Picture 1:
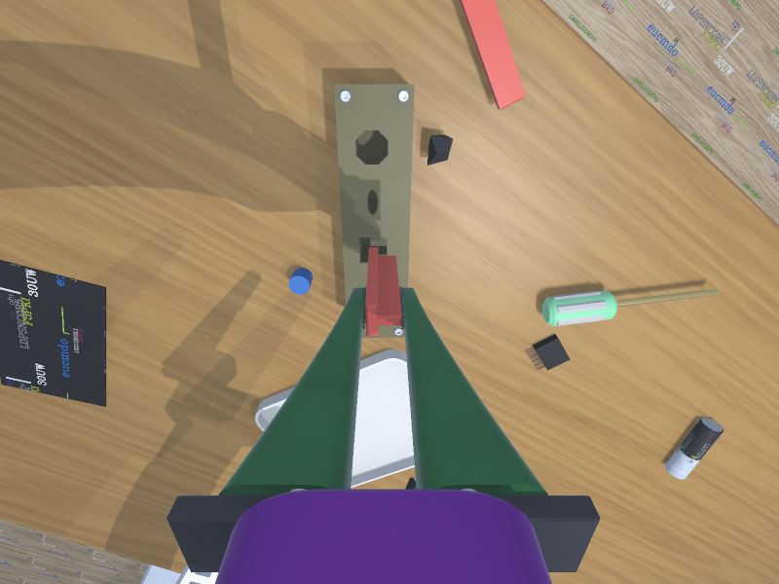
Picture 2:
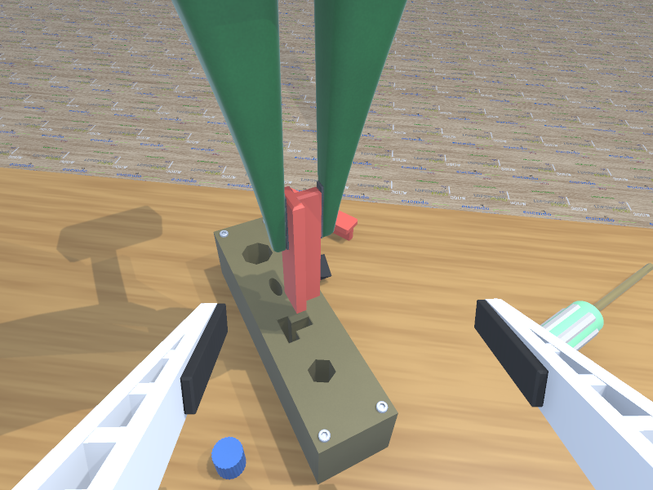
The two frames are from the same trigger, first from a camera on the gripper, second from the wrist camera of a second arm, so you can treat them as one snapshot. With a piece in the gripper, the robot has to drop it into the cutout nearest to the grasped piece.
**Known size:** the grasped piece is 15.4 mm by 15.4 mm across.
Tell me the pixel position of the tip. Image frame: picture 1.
[382, 258]
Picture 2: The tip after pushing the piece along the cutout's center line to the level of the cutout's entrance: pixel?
[304, 319]
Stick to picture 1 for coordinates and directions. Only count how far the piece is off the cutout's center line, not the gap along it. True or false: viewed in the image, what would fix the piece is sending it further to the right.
False
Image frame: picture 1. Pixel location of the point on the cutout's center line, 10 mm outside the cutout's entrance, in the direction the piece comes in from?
[373, 256]
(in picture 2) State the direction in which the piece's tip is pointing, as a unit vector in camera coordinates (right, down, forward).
[-0.02, 0.71, 0.70]
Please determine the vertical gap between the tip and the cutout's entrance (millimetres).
17.6 mm
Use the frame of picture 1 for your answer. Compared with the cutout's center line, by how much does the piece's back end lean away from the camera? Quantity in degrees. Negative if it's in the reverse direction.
0
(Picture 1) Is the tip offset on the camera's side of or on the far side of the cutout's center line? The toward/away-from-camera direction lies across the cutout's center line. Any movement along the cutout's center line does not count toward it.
camera's side
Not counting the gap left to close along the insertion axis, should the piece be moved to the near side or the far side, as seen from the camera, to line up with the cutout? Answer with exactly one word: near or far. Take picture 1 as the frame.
far
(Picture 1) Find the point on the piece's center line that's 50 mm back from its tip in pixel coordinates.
[383, 300]
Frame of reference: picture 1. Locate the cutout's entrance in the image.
[373, 250]
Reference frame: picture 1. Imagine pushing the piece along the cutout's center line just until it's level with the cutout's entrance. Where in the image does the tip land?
[382, 247]
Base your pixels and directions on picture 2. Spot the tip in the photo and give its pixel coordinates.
[304, 298]
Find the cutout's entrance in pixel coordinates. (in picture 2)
[296, 325]
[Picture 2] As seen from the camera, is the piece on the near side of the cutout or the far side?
far
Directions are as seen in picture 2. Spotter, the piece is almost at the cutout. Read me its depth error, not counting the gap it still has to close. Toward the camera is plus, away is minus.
-4.0 mm
